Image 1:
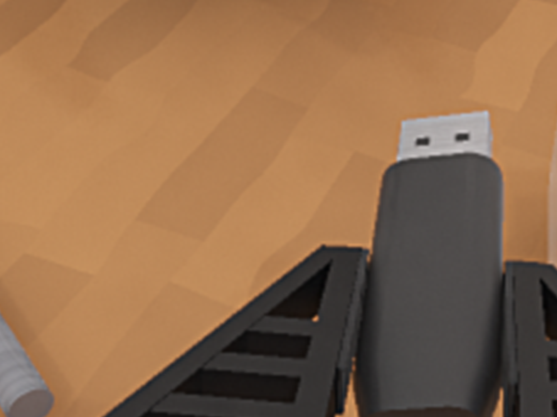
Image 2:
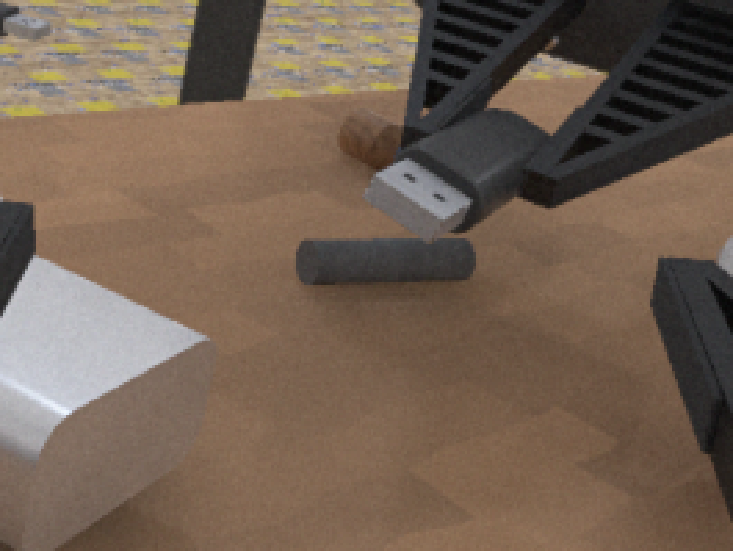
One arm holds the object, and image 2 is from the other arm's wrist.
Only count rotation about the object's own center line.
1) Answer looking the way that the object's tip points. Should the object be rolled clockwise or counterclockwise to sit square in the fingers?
Clockwise
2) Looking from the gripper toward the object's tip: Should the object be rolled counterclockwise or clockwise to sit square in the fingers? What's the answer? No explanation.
Clockwise
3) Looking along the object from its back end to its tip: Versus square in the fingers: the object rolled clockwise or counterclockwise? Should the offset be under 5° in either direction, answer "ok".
Counterclockwise
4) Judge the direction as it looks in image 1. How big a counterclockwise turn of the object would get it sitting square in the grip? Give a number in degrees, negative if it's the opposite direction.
-13
